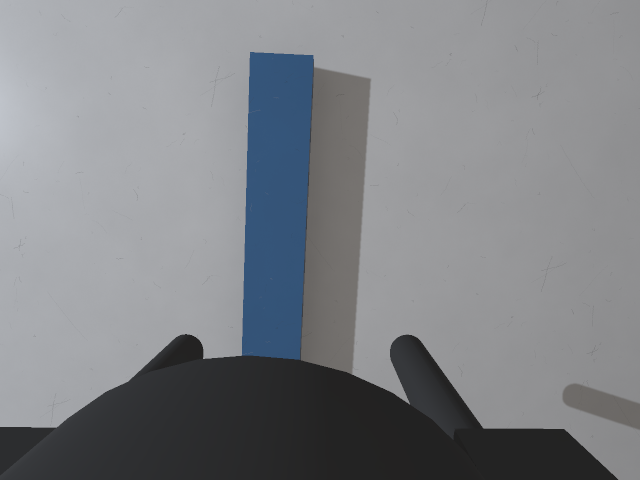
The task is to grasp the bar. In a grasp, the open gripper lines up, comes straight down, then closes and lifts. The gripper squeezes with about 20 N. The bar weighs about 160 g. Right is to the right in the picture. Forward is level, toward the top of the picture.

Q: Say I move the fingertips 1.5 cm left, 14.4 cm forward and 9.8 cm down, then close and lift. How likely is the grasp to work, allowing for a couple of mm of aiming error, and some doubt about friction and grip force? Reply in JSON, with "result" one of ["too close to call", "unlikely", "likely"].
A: {"result": "too close to call"}

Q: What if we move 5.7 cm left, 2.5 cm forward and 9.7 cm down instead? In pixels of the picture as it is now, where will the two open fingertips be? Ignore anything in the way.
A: (166, 255) and (277, 255)

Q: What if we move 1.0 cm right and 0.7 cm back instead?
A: (229, 369) and (414, 370)
